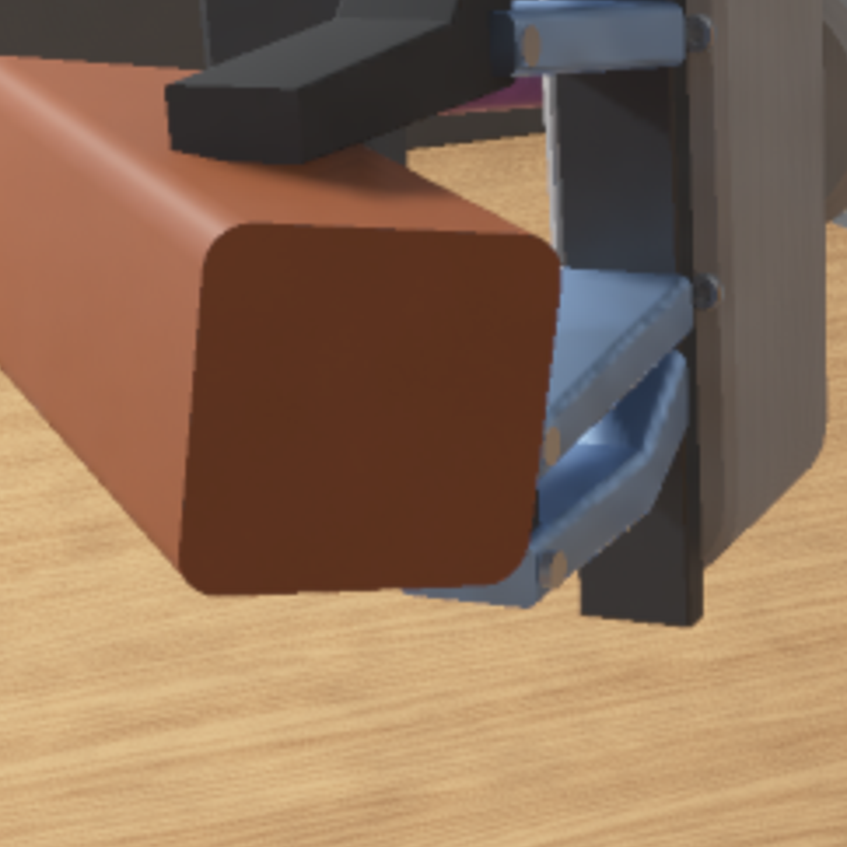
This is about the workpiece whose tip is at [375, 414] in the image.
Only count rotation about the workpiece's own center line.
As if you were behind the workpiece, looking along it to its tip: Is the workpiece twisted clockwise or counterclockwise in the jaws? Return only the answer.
counterclockwise
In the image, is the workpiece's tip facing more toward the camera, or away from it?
toward
